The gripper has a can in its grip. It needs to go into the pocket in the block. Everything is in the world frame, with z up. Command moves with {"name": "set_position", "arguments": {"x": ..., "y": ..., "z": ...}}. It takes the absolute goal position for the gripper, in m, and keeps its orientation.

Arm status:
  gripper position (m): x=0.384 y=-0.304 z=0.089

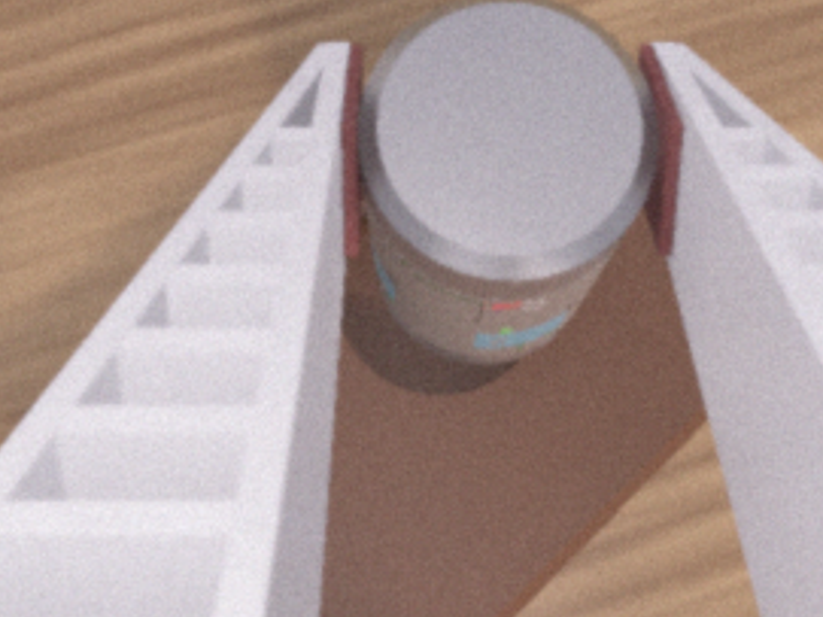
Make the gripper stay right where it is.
{"name": "set_position", "arguments": {"x": 0.384, "y": -0.304, "z": 0.089}}
